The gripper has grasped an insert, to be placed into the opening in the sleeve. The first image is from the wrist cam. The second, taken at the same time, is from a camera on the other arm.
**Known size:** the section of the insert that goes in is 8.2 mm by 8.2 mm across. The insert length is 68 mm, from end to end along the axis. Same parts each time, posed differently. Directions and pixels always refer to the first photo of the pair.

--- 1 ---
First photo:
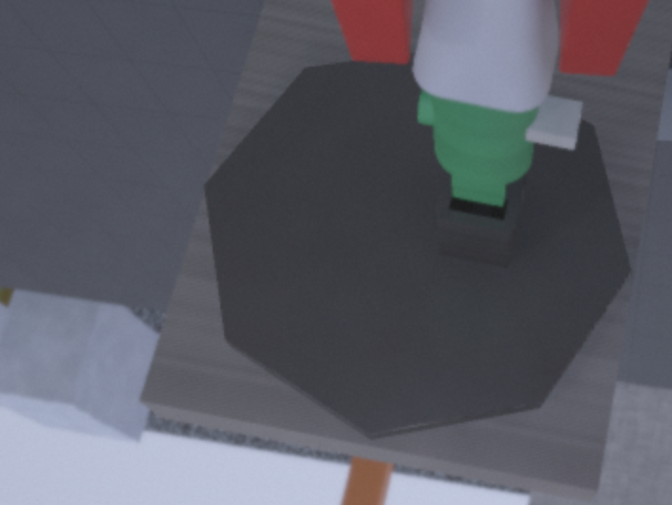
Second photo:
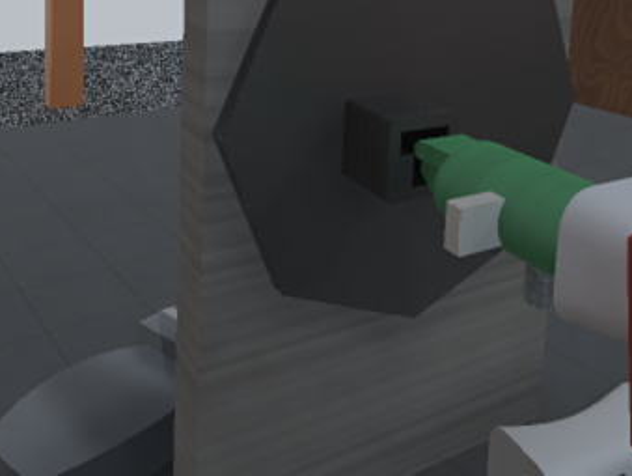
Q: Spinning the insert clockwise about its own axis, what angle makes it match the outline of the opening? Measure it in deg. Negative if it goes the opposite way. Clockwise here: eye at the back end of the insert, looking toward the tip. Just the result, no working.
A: 0.0
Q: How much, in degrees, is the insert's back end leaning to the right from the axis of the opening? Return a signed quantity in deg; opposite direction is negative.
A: -0.1
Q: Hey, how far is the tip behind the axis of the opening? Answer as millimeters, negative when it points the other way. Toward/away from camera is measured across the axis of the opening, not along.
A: 0
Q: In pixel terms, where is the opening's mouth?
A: (481, 190)

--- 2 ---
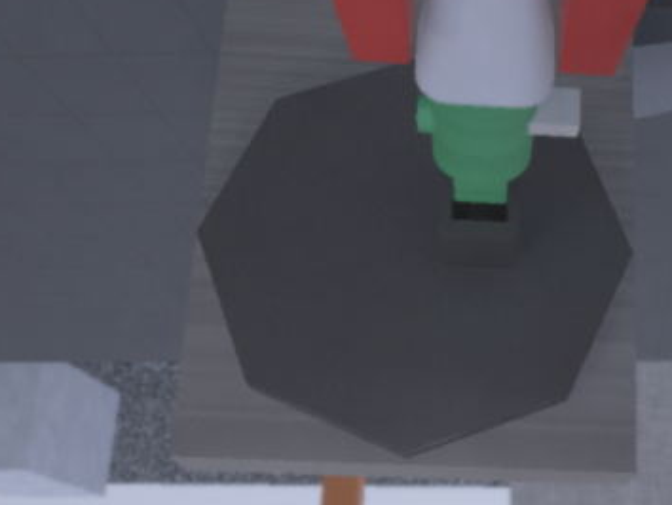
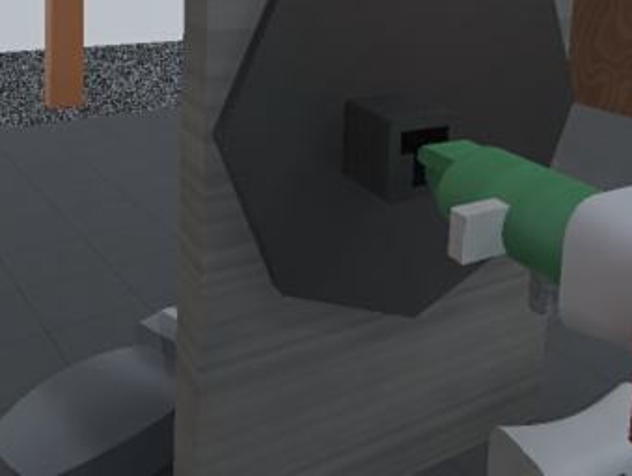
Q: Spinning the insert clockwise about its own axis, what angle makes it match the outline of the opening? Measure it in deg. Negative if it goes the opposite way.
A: 0.0
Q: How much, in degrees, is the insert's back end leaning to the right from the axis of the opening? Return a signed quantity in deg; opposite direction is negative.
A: 0.0
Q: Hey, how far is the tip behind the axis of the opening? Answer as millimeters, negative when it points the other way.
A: 0
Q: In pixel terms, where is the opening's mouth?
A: (480, 195)
